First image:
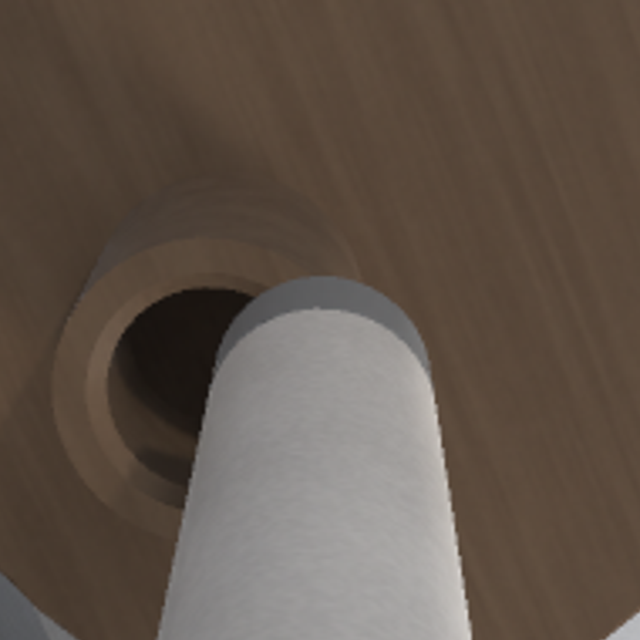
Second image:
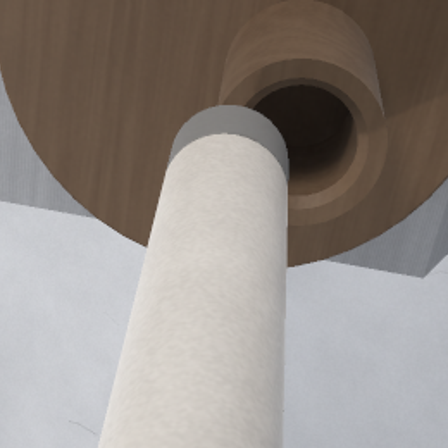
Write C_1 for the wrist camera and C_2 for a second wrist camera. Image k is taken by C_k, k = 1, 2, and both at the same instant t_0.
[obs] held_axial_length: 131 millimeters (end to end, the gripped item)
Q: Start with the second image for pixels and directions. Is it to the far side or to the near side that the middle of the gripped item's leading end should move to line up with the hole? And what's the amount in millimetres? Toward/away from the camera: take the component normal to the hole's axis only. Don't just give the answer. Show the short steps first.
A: The second image: leading end at [229, 160], hole at [299, 145]
The first image: leading end at [322, 380], hole at [211, 395]
Let g be the gap along the axis, d the offset away from the second image's camera, and s the offset to the right in the second image
s ≈ -11.3 mm
In the second image it looks 2.0 mm out along the axis: 0.37 g + 0.93 d + 0.08 s = 2.0
In the first image it looks -3.4 mm out along the axis: 0.27 g - 0.7 d + 0.66 s = -3.4
Solving: g = 11.4 mm, d = -1.4 mm
Answer: far side, 1.4 mm

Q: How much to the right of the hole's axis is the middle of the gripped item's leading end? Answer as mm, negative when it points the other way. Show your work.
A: Leading end at [229, 160], hole at [299, 145]
Gap along the axis ≈ 11.3 mm
Pushed straight in, it lands at [233, 134]
Its miss has a component of 67.1 px left
Scale that way ≈ 5.93 px/mm
Offset = 67.1 / 5.93 = 11.3 mm
Answer: -11.3
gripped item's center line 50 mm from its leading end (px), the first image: [317, 581]
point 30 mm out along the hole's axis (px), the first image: [190, 497]
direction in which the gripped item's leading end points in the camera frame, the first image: [-0.02, -0.36, 0.93]
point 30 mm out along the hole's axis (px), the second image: [299, 223]
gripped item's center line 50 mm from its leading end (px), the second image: [208, 319]
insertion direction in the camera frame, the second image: [0.06, -0.58, 0.81]
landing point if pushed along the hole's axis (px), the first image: [323, 348]

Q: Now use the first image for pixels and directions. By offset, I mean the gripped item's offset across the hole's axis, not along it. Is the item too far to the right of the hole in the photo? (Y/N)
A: Y

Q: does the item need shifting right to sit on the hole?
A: no
